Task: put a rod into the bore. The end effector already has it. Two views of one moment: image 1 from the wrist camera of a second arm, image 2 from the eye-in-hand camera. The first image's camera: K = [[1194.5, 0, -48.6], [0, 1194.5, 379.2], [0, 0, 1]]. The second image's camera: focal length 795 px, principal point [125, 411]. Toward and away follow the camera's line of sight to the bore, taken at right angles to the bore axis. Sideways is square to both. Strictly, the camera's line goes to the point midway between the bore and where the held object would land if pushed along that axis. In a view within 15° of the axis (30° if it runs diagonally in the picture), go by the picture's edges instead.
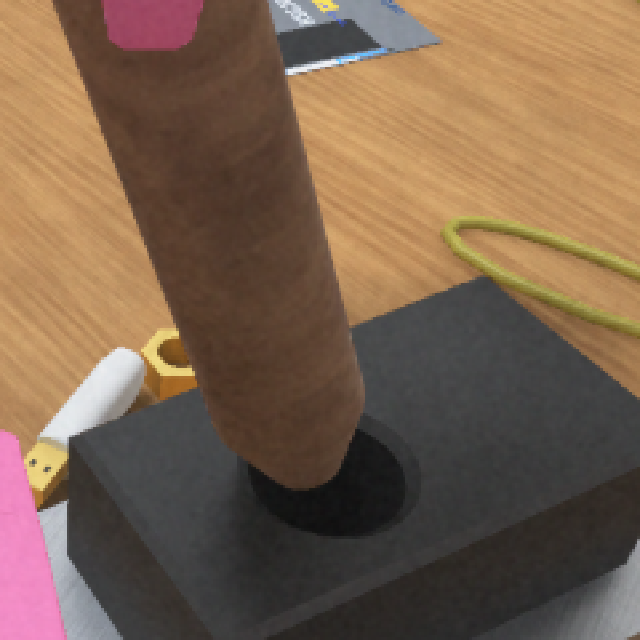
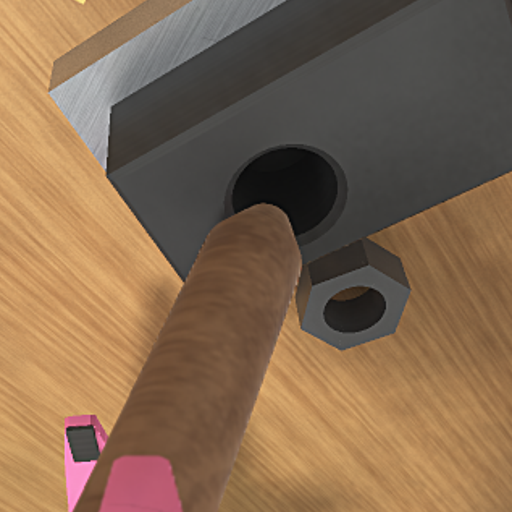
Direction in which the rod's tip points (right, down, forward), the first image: [0.39, 0.67, 0.63]
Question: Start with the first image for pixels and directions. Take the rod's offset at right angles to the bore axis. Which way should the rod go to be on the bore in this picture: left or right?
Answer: right
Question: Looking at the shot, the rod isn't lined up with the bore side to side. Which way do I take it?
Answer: Right
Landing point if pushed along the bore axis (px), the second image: [264, 212]
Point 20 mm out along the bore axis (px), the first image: [348, 381]
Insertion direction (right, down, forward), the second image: [0.02, -0.74, 0.67]
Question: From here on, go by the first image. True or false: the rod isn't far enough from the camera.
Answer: True
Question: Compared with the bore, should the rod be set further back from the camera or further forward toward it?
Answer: Further back
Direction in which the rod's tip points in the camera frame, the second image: [0.35, -0.71, 0.61]
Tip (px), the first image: [304, 460]
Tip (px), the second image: [266, 224]
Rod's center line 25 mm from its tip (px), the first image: [270, 353]
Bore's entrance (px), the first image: [328, 467]
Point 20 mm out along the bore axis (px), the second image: [295, 251]
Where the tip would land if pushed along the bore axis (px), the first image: [300, 481]
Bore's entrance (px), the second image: [285, 200]
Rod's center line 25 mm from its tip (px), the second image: [238, 290]
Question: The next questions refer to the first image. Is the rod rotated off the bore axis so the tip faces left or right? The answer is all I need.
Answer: Right
